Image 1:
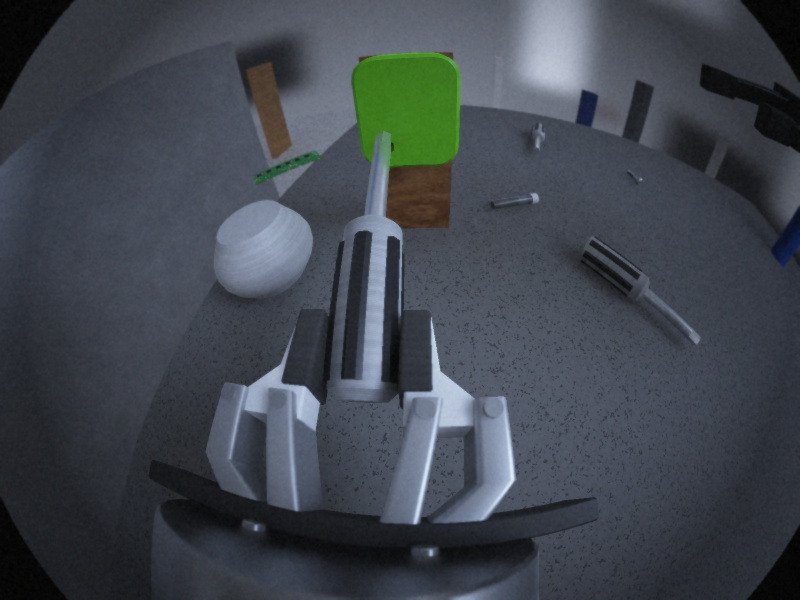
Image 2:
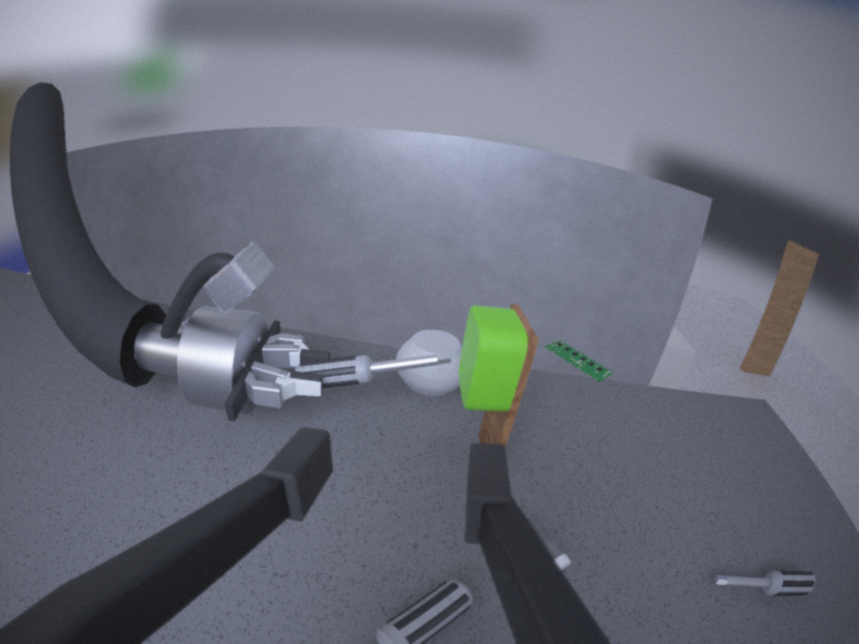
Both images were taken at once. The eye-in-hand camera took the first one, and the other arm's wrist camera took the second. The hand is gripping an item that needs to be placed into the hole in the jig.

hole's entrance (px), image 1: [386, 147]
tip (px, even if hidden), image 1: [383, 136]
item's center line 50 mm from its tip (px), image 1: [375, 209]
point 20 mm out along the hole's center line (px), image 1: [383, 161]
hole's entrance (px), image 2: [461, 369]
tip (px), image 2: [450, 357]
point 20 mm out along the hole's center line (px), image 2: [434, 367]
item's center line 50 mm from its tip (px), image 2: [383, 366]
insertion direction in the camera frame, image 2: [0.99, 0.09, 0.06]
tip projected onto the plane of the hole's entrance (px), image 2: [463, 358]
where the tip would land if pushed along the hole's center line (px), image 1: [385, 131]

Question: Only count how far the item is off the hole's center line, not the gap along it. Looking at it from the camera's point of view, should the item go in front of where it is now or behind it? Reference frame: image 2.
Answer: behind

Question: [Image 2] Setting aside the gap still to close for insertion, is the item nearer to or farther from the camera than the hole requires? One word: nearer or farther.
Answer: nearer

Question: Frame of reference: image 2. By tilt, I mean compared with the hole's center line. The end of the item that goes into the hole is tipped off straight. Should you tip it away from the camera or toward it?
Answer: away

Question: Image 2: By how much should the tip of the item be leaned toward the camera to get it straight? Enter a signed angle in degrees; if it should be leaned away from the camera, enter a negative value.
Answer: -8°

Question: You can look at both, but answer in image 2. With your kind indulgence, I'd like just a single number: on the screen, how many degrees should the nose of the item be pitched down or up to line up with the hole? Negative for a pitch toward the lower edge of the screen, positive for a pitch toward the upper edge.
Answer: -12°

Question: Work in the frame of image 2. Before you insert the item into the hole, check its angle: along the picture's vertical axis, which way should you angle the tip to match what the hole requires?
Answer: Down
